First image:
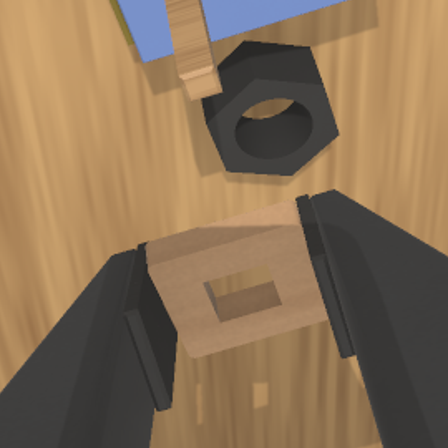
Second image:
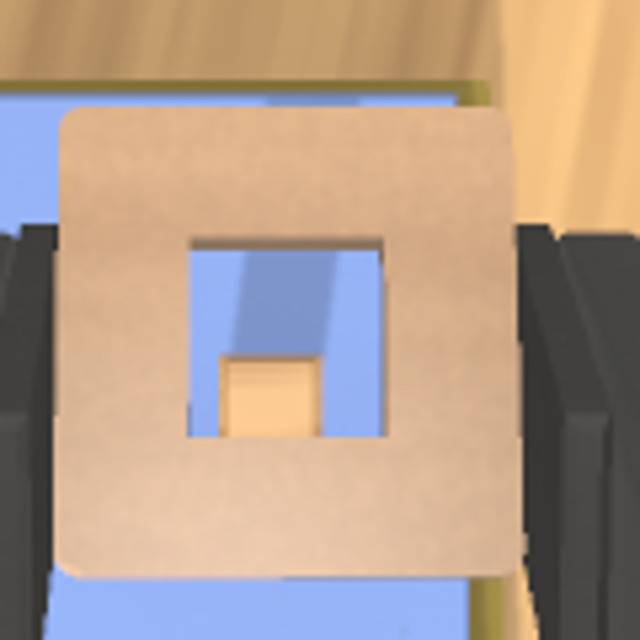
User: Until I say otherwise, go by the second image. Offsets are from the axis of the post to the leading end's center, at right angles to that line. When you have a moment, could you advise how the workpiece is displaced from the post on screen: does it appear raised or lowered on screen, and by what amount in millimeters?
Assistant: Lowered, 1.4 mm

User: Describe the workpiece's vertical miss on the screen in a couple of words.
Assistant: Too far down
